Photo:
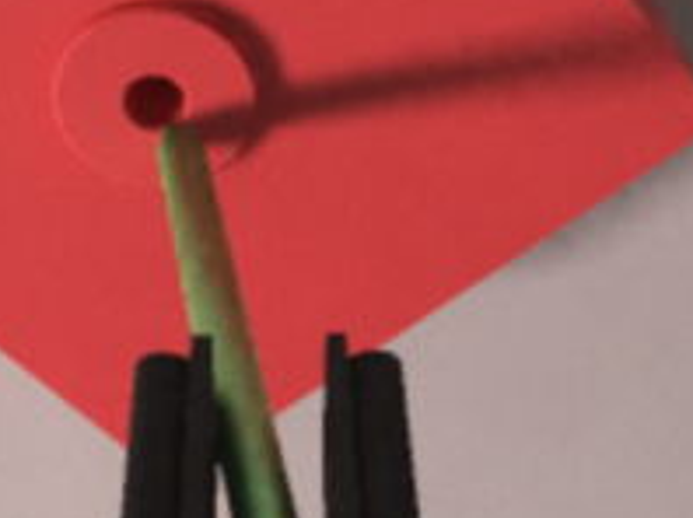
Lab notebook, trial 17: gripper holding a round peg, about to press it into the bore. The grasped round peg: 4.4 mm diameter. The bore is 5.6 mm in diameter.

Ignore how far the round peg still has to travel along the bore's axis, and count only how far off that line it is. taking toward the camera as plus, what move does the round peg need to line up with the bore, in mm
+3 mm
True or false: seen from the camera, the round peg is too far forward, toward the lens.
False
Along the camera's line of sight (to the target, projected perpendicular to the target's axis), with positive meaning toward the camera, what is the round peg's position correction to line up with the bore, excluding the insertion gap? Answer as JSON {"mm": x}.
{"mm": 3}
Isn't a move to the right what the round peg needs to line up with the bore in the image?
No
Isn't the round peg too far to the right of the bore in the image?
Yes
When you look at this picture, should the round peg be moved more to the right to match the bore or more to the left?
left
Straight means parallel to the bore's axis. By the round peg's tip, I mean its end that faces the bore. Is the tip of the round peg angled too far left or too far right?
Too far left
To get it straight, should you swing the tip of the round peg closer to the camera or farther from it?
farther
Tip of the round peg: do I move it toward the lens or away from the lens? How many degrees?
Away from the lens, 2°
